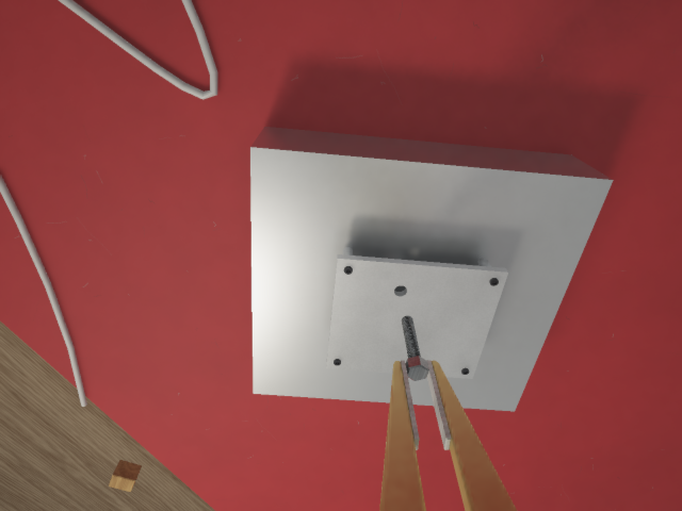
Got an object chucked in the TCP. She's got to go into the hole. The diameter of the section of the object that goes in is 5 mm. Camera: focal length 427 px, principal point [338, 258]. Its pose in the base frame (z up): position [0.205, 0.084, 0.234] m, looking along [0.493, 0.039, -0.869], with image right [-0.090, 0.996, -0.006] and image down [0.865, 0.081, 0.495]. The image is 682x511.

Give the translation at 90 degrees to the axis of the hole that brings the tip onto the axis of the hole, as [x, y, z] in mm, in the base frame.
[0.5, 0.1, 0.0]

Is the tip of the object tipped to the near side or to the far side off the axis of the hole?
Near side

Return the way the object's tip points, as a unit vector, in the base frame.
[-0.05, -0.01, -1.00]

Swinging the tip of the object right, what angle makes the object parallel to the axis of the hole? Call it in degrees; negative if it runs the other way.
-1

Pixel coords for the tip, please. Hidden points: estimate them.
[407, 319]

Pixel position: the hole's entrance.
[400, 291]

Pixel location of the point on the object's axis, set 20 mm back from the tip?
[413, 353]

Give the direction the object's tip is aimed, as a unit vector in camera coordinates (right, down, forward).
[0.01, -0.54, 0.84]

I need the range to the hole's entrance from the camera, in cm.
20.6 cm

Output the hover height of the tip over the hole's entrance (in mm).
22.6

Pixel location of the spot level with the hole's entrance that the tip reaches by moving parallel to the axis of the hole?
[400, 290]
